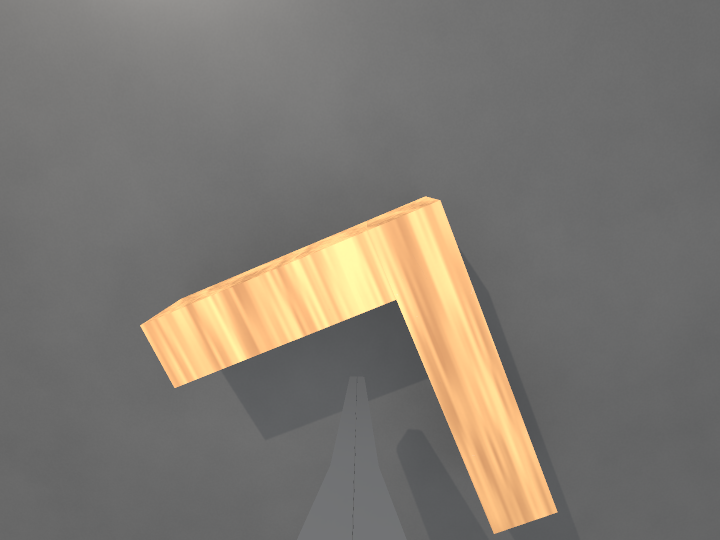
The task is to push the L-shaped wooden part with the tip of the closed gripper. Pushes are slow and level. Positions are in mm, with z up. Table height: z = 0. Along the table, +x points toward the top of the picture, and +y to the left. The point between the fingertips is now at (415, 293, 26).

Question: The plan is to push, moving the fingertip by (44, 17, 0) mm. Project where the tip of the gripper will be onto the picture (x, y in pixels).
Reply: (301, 266)

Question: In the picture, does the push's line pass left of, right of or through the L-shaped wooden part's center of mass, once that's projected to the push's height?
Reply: Left of it

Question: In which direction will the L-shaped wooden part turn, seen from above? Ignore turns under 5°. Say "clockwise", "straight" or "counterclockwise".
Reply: clockwise

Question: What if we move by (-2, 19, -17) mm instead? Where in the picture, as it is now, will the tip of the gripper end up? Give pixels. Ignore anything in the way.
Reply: (307, 376)
